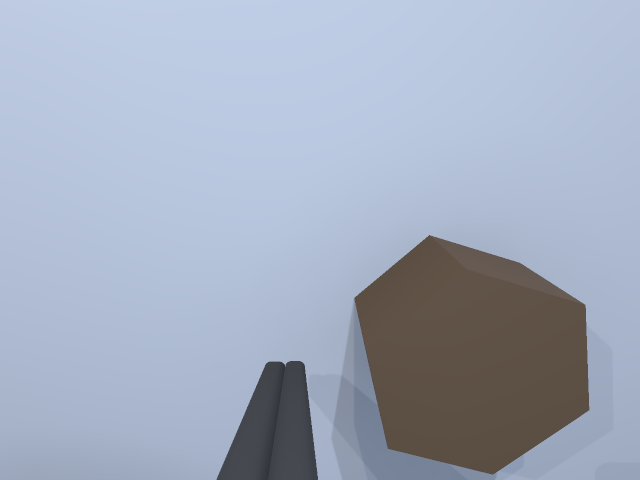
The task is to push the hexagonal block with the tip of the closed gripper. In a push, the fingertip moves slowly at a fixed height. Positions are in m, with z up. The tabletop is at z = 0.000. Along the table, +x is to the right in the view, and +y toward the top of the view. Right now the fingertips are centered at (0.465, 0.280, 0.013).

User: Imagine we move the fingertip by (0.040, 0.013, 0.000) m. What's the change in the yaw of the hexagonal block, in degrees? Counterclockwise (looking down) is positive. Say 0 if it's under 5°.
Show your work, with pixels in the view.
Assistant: The push goes from (285, 371) to (417, 331).
In the view, it goes mostly right.
The center of mass is at (459, 348). Projected to the push's height, it's at (456, 343).
The push's line passes above the center of mass.
Pushing right, above the center of mass, turns it clockwise.
Answer: -16

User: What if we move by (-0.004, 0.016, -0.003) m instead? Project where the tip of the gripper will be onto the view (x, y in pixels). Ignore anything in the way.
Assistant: (273, 320)
